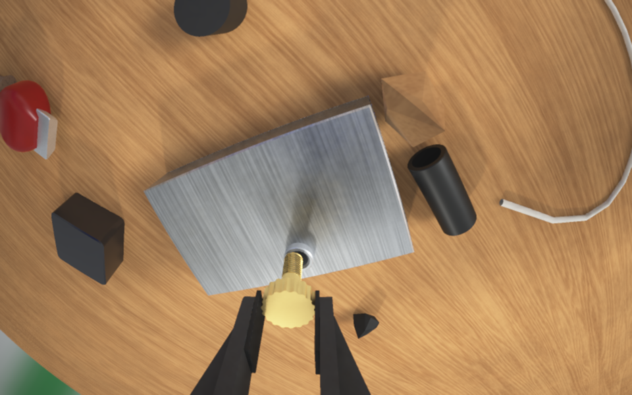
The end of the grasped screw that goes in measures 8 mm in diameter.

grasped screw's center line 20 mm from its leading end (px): [290, 291]
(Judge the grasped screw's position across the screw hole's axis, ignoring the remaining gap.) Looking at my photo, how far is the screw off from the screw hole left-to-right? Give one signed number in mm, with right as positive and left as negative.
-2 mm
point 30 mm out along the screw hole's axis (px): [283, 310]
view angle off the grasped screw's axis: 37°
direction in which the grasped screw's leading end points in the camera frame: [0.00, -0.43, 0.90]
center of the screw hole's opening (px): [298, 260]
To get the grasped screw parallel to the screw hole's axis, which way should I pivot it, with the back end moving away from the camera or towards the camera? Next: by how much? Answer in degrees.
2° away
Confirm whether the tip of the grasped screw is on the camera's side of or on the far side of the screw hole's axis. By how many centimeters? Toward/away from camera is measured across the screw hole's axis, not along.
0.0 cm
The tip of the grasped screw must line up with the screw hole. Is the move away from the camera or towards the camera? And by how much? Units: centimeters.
0.0 cm
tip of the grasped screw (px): [293, 259]
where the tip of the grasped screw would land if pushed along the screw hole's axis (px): [293, 258]
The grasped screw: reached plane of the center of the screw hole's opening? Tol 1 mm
yes
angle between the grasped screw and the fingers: 0°
